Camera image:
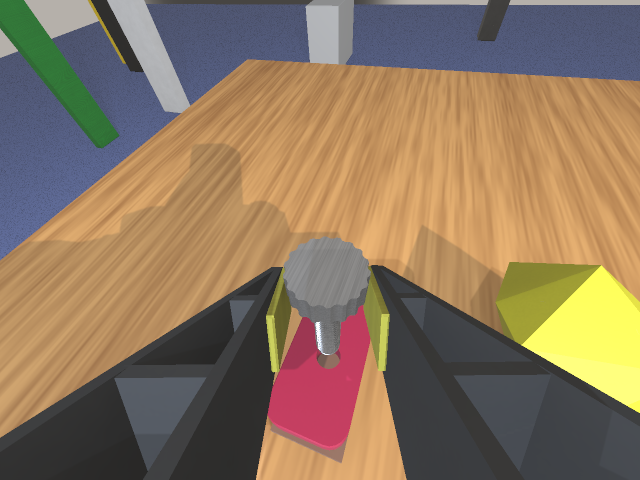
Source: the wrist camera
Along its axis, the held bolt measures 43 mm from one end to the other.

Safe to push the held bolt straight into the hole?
Yes. It's lined up and straight, so push it straight in.
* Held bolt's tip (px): [328, 343]
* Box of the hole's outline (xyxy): [316, 343, 340, 368]
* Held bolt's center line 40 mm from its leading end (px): [326, 275]
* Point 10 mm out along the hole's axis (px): [328, 345]
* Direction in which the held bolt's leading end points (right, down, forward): [0.03, 0.67, 0.74]
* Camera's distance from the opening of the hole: 10.8 cm
